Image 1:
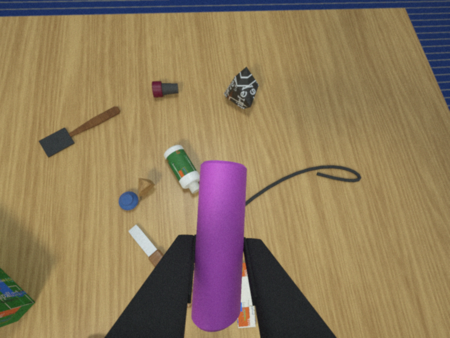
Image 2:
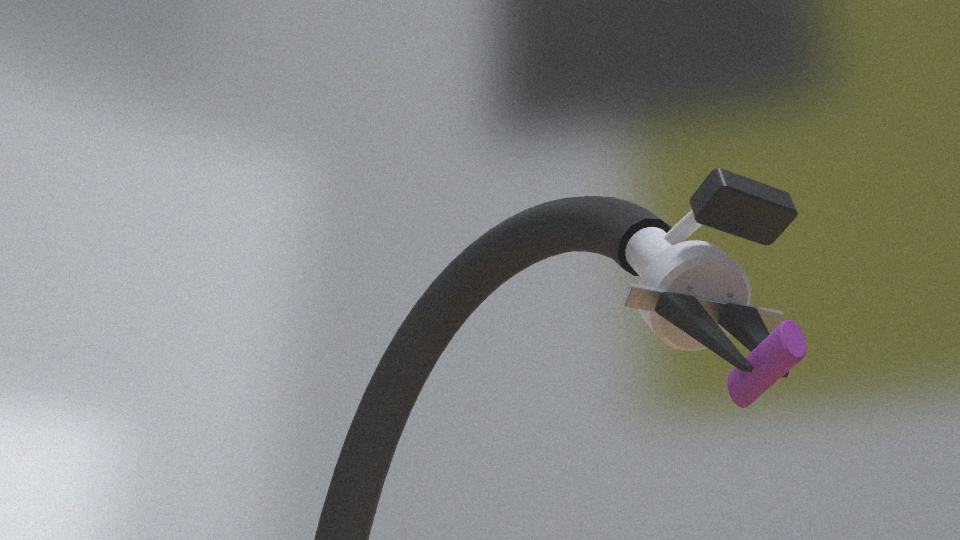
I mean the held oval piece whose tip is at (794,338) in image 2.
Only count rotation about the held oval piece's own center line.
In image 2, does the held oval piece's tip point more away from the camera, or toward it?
Toward
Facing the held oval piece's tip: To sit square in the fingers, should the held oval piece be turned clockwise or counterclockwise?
Counterclockwise
